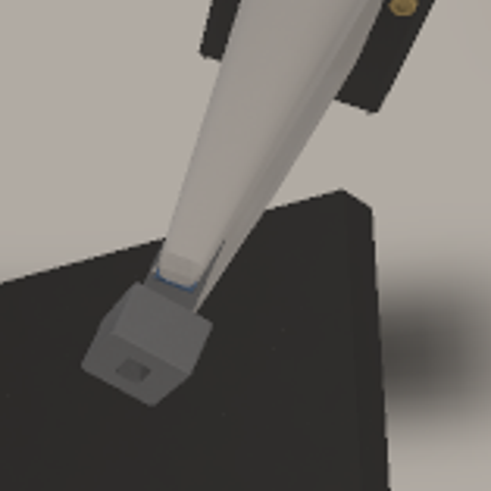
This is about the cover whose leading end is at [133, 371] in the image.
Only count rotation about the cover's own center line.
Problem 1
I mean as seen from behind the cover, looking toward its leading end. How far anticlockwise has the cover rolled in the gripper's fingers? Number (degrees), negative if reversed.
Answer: +14
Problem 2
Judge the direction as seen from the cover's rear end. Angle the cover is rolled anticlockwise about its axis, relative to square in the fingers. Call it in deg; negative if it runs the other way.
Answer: +14
